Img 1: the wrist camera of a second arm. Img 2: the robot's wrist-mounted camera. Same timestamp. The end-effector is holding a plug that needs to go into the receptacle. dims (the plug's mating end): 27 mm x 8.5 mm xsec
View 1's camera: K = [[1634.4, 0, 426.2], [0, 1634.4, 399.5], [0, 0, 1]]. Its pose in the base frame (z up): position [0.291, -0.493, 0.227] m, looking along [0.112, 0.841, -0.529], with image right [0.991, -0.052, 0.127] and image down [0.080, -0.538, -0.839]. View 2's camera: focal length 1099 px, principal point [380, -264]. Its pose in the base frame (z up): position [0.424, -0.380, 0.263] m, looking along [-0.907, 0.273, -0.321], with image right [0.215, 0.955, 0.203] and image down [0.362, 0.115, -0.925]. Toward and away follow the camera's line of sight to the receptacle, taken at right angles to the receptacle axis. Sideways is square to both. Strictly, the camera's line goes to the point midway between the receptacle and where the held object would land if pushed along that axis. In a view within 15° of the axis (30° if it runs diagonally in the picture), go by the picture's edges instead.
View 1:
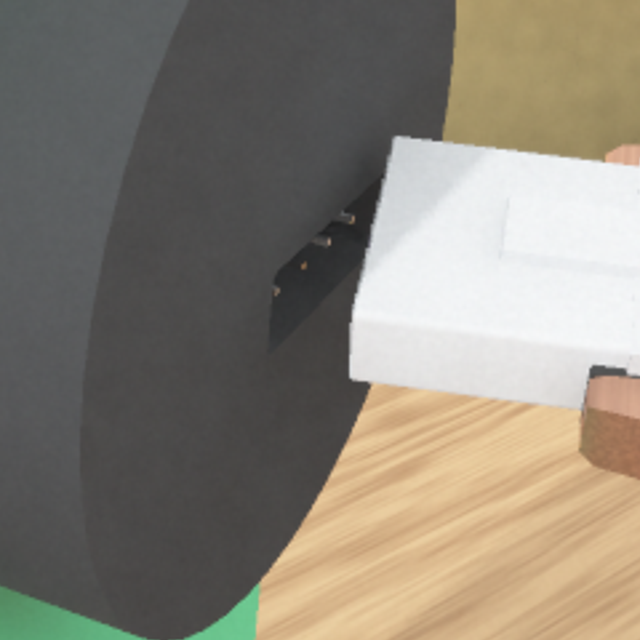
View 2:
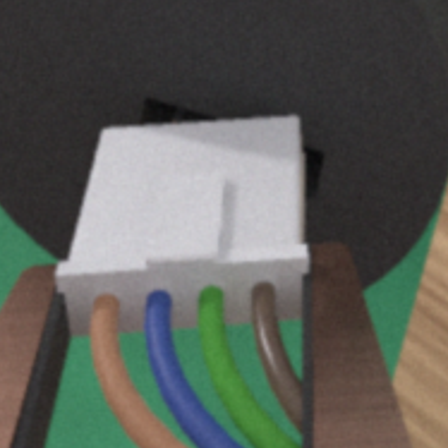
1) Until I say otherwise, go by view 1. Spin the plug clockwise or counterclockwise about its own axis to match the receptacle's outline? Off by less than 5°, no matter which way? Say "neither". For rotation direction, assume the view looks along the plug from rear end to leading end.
clockwise
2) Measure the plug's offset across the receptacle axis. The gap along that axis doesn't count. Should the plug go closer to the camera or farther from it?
Farther
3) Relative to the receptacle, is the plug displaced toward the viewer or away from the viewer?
Toward the viewer
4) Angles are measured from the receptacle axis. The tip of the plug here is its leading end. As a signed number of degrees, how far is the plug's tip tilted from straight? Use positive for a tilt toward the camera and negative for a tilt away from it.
+12°
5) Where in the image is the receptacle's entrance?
[330, 258]
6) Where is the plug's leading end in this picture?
[372, 252]
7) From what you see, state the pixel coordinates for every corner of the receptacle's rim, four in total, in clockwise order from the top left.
[273, 274], [388, 169], [378, 244], [266, 358]
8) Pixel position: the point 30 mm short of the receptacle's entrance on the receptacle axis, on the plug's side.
[625, 345]
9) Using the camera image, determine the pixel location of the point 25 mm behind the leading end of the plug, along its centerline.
[636, 286]
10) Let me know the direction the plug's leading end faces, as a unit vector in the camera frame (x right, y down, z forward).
[-0.99, -0.13, 0.04]
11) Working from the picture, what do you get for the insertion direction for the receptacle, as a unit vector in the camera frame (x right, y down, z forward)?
[-0.93, -0.29, 0.24]
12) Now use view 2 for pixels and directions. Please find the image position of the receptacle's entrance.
[229, 148]
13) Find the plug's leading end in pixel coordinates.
[204, 147]
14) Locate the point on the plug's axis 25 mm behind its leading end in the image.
[186, 288]
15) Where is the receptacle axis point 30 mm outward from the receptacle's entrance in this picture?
[148, 310]
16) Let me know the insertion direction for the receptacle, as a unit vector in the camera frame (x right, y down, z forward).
[0.19, -0.28, 0.94]
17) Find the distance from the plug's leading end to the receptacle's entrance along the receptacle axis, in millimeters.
5 mm
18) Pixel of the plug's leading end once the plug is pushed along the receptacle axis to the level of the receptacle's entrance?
[216, 124]
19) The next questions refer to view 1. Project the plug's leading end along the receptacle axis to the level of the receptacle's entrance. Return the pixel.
[323, 238]
